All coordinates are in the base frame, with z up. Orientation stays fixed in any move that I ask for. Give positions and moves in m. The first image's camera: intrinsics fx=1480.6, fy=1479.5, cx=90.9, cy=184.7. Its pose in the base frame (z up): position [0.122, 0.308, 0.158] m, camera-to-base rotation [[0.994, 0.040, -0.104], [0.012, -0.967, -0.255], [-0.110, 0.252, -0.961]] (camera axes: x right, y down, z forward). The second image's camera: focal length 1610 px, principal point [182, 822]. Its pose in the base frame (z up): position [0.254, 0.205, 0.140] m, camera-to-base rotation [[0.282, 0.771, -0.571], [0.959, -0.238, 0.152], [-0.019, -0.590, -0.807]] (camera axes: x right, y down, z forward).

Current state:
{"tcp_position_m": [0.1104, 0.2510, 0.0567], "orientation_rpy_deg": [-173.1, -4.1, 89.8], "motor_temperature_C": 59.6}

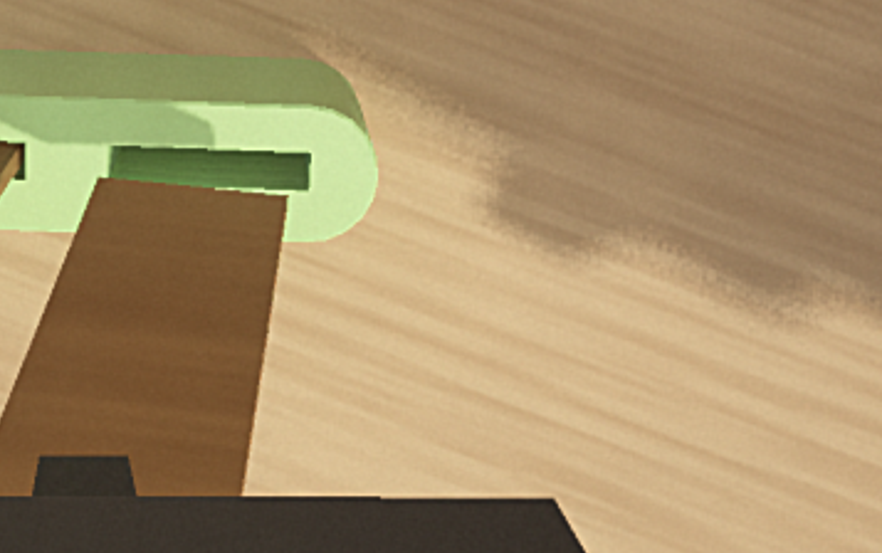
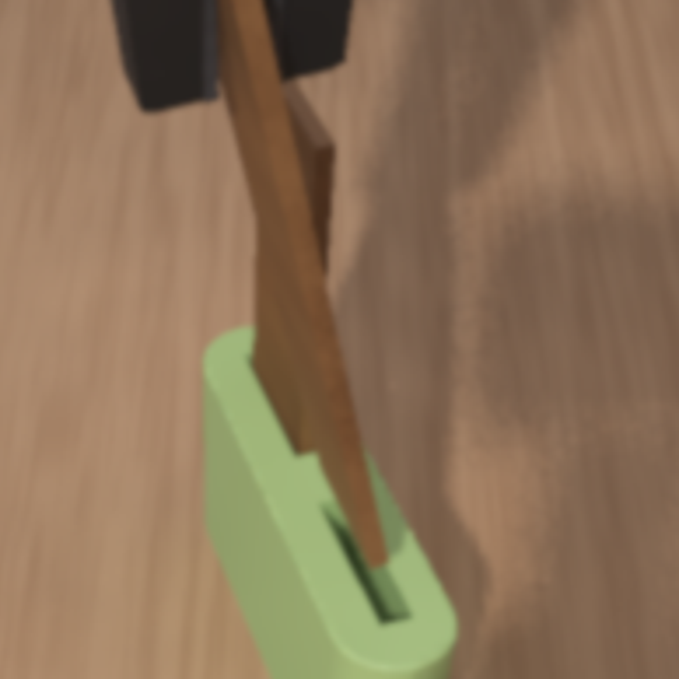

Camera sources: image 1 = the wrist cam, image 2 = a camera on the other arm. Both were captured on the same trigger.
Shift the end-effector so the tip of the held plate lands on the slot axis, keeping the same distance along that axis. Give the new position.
[0.1119, 0.2524, 0.0567]
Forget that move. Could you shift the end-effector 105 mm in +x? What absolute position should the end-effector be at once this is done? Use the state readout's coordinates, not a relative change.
[0.2154, 0.2510, 0.0567]
